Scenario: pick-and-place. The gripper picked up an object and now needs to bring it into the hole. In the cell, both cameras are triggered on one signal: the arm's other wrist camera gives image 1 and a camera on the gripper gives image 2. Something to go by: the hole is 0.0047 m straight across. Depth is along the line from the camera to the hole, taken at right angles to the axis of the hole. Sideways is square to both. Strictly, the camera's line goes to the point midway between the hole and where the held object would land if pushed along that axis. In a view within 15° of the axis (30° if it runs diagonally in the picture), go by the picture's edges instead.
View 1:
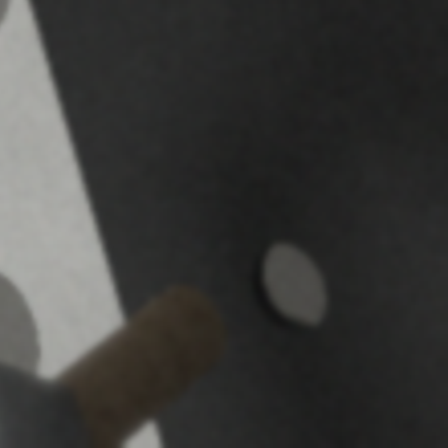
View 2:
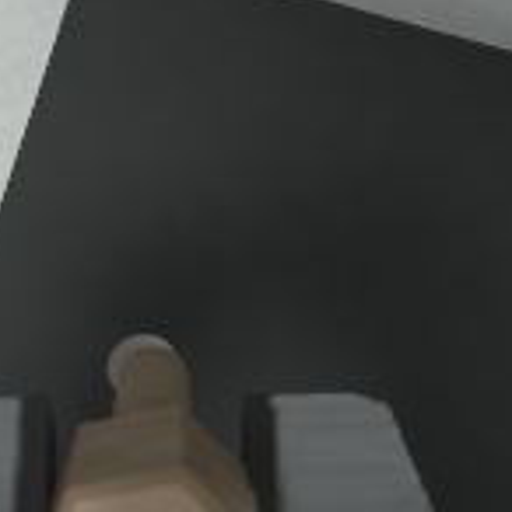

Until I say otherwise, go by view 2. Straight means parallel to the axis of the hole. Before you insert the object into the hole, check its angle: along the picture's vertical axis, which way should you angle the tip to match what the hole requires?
Down
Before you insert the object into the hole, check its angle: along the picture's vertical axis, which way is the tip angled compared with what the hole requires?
Up
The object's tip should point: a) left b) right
a
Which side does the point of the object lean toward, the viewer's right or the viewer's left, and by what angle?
The viewer's right, 4°
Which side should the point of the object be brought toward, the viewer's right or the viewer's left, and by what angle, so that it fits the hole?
The viewer's left, 4°
